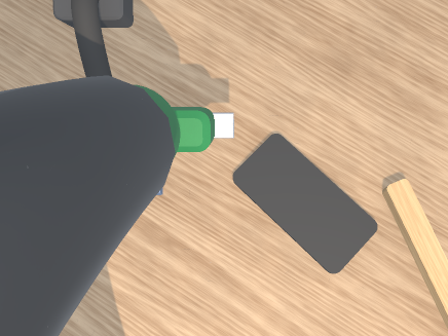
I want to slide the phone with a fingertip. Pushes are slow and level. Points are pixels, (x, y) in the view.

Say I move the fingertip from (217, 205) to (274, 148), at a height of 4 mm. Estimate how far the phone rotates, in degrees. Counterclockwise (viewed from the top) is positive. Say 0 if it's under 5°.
-34
